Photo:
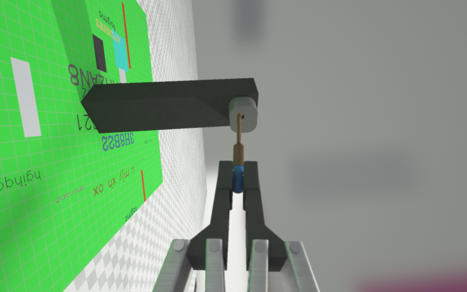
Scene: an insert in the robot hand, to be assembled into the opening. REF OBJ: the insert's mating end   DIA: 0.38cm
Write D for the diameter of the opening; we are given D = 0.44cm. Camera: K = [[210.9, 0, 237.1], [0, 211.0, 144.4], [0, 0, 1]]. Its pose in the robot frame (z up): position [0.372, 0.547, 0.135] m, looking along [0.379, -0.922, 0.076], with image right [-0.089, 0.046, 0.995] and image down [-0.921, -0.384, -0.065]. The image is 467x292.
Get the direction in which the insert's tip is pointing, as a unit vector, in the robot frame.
[0.92, -0.38, 0.11]

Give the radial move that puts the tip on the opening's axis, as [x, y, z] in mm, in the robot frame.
[-2.0, -4.8, 2.8]

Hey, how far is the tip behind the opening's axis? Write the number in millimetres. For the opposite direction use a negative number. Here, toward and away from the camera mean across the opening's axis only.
-5.6

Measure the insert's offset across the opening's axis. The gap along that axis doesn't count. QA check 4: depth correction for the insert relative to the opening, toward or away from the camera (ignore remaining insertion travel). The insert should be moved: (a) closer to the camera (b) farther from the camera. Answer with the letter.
b

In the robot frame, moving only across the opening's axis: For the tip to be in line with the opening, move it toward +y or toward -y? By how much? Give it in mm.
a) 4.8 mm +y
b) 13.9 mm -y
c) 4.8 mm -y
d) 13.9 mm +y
c
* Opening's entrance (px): (241, 117)
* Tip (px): (239, 114)
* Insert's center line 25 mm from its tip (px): (238, 134)
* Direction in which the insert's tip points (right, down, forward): [0.01, -0.71, 0.70]
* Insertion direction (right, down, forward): [-0.10, -0.70, 0.71]
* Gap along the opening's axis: 2.6 mm
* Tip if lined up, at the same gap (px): (242, 119)
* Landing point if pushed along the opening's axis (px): (238, 112)
